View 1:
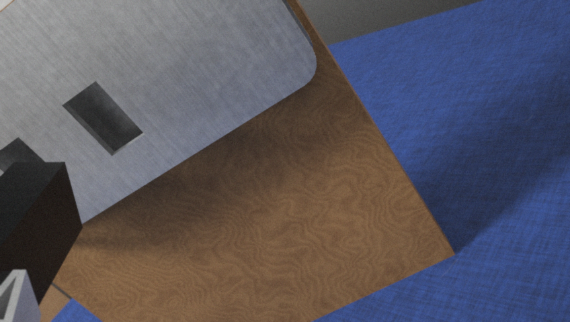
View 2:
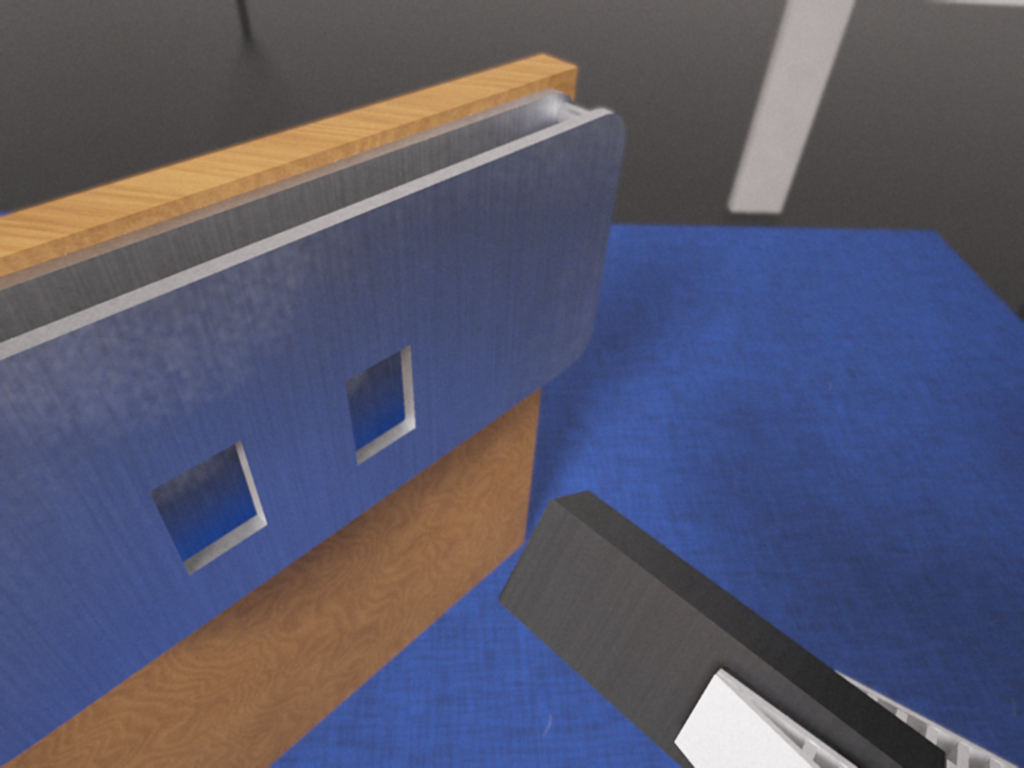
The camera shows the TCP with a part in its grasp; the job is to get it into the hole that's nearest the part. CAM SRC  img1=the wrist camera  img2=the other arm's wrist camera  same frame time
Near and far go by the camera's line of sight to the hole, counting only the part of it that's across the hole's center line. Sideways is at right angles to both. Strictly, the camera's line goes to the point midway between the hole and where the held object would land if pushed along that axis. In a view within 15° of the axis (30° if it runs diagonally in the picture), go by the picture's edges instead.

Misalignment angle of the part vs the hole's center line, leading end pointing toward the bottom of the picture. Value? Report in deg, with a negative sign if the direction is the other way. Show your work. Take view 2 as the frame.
Leading end at (542, 542)
30 mm back along its center line: (680, 654)
If it were straight, that would be at (680, 654)
The difference has a component of 0.0 px toward the bottom of the picture
At about 6.25 px/mm, that's 0.0 / 6.25 = 0.0 mm
Its back end leans asin(0.0 / 30) = 0° that way
=> 0
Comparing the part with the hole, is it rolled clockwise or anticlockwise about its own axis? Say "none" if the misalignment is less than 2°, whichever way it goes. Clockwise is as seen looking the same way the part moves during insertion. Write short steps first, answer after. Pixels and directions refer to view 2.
Across its leading end, its midline runs from (517, 588) to (567, 495)
Matched to the hole, that would run from (537, 574) to (547, 507)
So it's rolled about 33° clockwise
=> clockwise
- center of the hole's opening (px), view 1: (104, 120)
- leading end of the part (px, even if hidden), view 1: (50, 195)
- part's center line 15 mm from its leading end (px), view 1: (26, 229)
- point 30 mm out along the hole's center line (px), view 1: (74, 161)
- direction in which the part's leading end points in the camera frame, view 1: [-0.02, -0.50, 0.86]
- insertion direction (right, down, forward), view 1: [-0.02, -0.50, 0.86]
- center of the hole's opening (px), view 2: (383, 406)
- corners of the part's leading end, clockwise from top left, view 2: (550, 499), (583, 490), (535, 580), (499, 596)
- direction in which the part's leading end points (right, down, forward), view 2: [-0.73, -0.50, 0.48]
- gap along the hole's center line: 46.9 mm
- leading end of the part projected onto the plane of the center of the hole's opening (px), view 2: (379, 410)
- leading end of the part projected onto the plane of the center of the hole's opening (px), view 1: (103, 122)
